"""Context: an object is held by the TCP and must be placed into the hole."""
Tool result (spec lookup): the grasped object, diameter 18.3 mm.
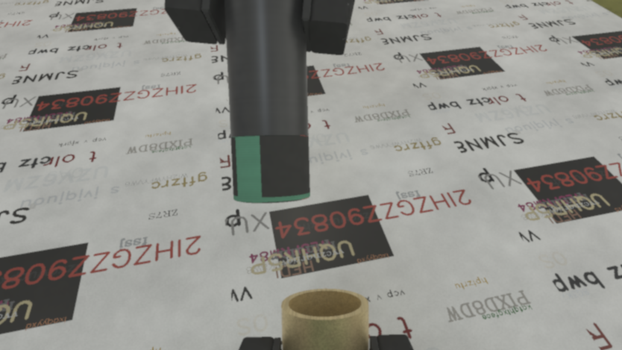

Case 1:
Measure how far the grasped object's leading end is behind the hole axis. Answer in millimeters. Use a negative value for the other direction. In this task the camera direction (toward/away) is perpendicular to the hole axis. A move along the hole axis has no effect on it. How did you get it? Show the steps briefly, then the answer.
Leading end at (272, 198), hole at (324, 302)
Gap along the axis ≈ 27.7 mm
Pushed straight in, it lands at (275, 310)
Its miss has a component of 6.0 px toward the viewer
Scale that way ≈ 1.44 px/mm
Offset = 6.0 / 1.44 = 4.2 mm
So: -4.2

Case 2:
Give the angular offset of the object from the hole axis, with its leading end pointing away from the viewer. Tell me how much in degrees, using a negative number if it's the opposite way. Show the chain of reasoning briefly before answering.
If it were straight, the object would be seen about 84° from end-on
It's seen about 83° from end-on
Its back end leans 84 - 83 = 1° toward the viewer, so its leading end points away from the viewer
So: +1

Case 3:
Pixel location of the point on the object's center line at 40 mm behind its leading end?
(266, 27)

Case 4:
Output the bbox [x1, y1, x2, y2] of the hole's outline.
[288, 290, 361, 316]

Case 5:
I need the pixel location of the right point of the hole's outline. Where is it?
(361, 301)

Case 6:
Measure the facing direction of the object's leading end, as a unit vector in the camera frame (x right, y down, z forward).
[0.02, 0.99, 0.10]

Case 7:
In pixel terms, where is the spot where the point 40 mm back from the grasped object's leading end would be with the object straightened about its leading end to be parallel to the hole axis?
(268, 28)
